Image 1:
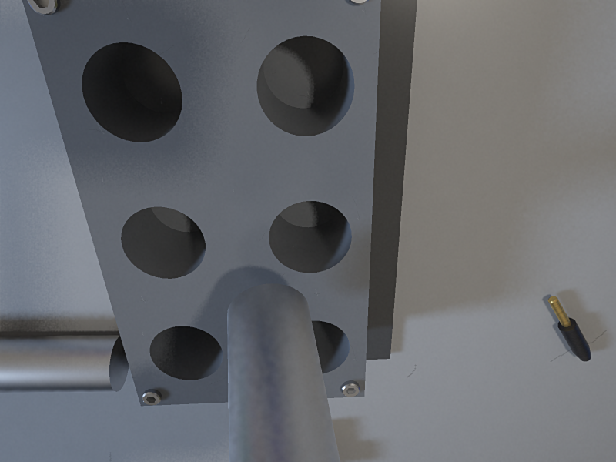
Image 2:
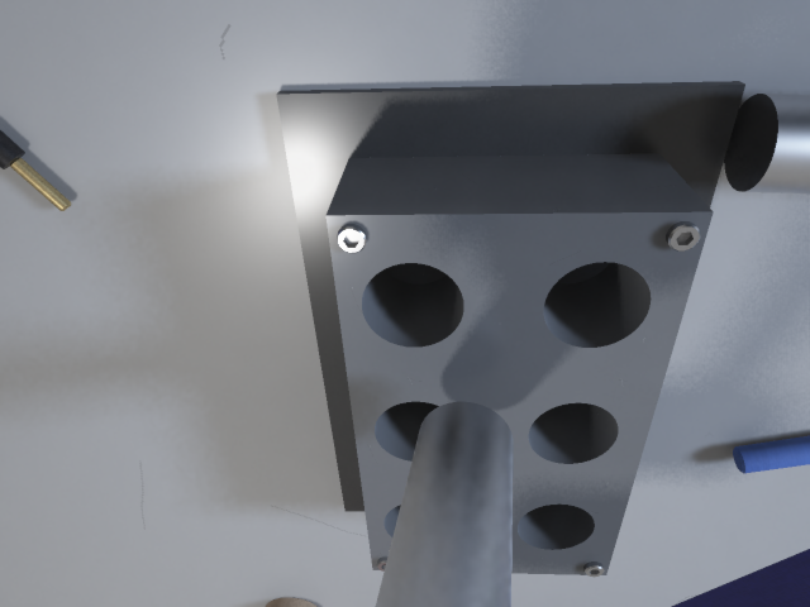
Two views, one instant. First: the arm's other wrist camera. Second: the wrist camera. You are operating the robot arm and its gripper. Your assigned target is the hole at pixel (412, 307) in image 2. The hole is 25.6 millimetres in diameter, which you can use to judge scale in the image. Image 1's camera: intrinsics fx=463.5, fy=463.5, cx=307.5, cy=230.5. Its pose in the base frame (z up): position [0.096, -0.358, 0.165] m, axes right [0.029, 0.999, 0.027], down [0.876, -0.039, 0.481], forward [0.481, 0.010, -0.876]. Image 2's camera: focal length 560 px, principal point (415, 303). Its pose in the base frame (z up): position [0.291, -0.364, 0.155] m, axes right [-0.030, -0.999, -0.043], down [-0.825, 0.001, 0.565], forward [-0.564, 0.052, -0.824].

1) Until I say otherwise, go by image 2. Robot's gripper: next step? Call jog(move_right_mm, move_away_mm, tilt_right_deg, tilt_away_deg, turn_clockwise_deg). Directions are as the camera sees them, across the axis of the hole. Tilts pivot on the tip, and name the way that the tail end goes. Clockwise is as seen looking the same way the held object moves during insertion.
jog(-13.7, -29.7, 7, 9, 0)

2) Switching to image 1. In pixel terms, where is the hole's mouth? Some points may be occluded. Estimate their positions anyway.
(313, 348)

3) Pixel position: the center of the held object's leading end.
(268, 313)

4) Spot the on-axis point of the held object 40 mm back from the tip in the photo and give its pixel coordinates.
(282, 444)

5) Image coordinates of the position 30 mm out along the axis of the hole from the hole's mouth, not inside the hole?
(317, 419)

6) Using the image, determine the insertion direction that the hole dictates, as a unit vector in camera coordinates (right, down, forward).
[-0.03, -0.48, 0.88]

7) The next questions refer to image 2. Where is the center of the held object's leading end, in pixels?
(465, 440)

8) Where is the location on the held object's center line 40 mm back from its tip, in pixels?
(447, 575)

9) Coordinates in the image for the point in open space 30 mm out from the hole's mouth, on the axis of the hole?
(405, 390)

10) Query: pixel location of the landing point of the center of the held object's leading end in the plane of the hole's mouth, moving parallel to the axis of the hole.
(463, 395)

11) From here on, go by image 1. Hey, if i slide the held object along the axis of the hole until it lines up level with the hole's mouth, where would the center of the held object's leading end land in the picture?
(270, 281)
